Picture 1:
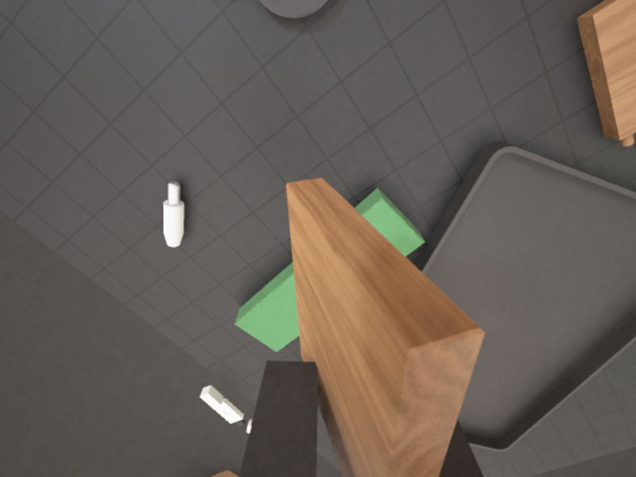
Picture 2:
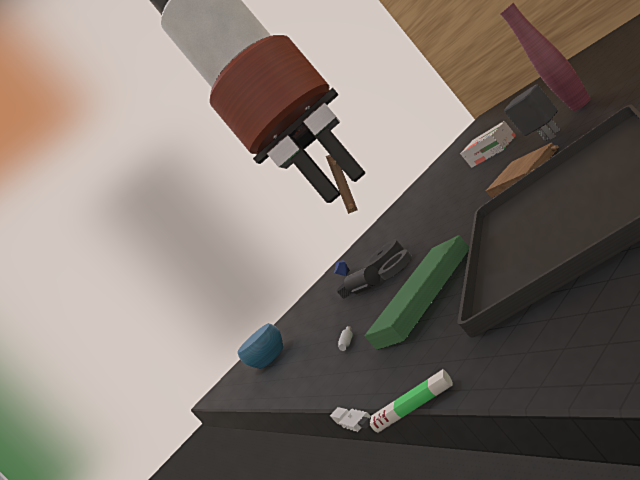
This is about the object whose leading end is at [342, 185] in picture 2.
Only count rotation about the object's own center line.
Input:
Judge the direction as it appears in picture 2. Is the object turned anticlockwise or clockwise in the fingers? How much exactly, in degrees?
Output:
clockwise, 19°

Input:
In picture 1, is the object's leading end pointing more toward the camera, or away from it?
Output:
away

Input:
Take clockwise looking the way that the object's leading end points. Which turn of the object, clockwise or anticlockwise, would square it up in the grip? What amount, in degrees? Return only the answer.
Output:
clockwise, 19°
